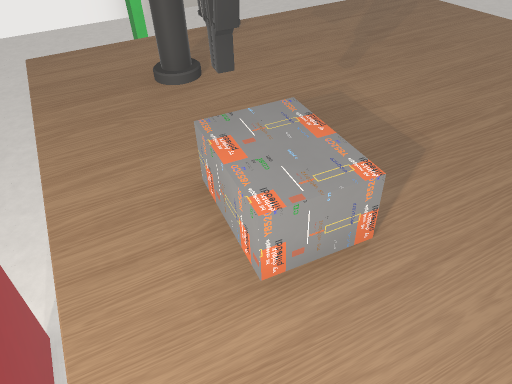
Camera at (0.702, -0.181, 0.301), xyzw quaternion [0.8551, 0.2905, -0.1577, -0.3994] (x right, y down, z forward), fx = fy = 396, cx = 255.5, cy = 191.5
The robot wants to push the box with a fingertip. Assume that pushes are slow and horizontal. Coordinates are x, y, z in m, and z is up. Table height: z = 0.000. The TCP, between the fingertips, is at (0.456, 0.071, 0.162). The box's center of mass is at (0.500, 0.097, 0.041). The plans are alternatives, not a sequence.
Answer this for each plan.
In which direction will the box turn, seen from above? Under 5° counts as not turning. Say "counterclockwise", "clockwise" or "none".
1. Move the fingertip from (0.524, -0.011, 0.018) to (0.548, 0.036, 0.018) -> counterclockwise
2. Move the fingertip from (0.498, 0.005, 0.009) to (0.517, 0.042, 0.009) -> counterclockwise
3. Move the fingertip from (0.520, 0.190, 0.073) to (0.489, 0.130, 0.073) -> counterclockwise
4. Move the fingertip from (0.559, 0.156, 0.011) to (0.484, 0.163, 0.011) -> counterclockwise
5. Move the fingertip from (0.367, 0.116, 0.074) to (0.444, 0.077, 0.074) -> counterclockwise
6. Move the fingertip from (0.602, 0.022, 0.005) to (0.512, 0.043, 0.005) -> clockwise
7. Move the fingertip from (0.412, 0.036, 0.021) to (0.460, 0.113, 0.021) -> clockwise
